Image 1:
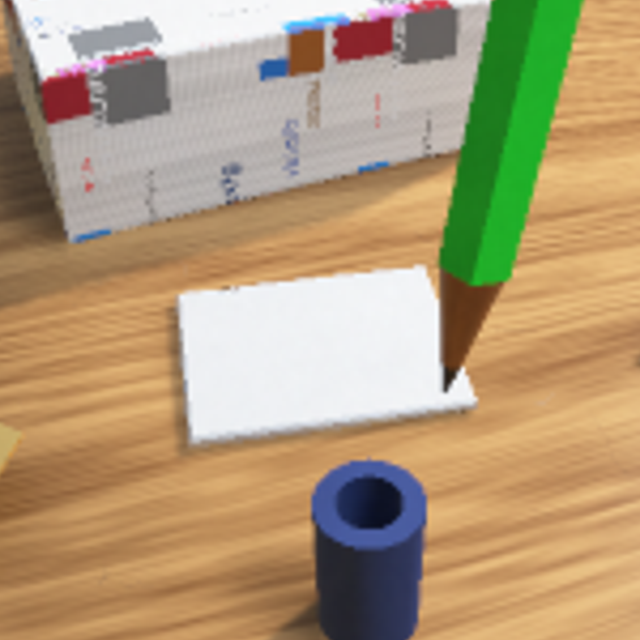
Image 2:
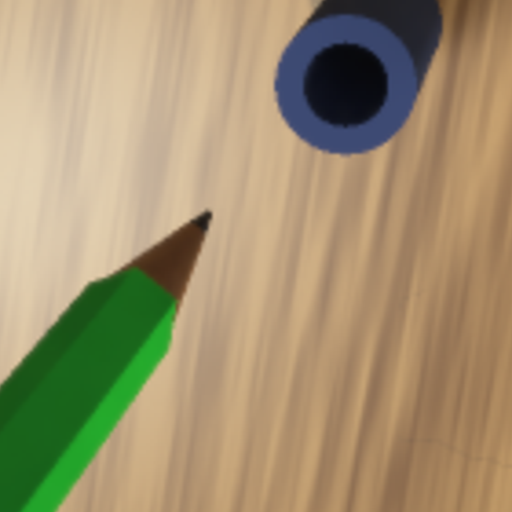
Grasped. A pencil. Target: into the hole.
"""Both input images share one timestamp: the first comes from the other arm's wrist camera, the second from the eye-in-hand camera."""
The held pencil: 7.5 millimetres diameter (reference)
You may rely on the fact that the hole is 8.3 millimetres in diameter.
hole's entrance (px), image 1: [369, 502]
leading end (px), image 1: [444, 391]
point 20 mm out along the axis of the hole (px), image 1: [371, 381]
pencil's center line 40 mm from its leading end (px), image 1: [530, 26]
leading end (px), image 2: [208, 214]
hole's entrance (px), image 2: [345, 85]
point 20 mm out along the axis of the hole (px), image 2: [306, 151]
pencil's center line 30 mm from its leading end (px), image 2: [50, 416]
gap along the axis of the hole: 2.32 cm
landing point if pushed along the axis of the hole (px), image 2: [268, 127]
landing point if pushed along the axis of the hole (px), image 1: [432, 533]
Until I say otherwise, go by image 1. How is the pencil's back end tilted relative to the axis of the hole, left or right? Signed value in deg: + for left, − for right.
-6
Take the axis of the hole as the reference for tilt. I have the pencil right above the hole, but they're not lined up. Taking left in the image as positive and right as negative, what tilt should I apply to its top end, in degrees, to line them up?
6°
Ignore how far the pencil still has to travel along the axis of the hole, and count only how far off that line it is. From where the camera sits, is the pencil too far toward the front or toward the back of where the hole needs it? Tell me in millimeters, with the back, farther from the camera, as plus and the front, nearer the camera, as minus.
-4.2 mm
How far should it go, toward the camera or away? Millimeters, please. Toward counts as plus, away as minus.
-4.2 mm
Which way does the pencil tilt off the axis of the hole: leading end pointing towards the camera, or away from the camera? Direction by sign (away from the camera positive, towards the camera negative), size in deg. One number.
2
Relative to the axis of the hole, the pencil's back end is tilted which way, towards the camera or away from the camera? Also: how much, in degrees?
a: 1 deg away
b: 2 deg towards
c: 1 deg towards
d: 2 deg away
b
